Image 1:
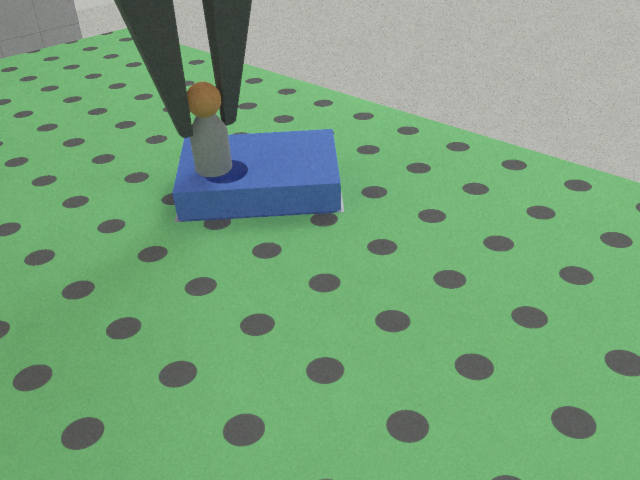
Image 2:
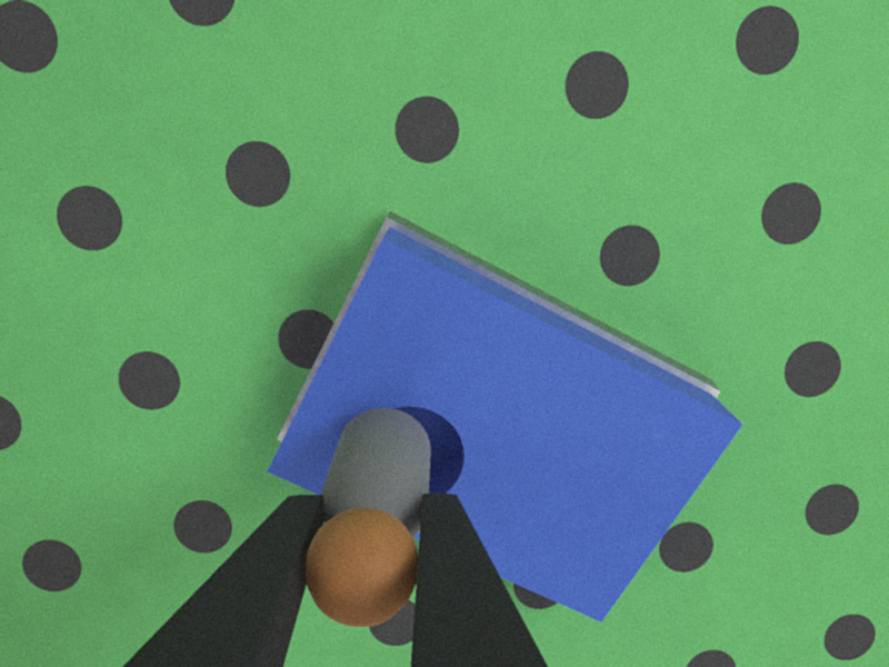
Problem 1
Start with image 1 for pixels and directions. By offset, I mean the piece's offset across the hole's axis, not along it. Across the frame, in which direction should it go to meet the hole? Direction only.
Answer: right
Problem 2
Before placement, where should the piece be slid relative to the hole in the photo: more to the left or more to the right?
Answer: It should be slid more to the right.
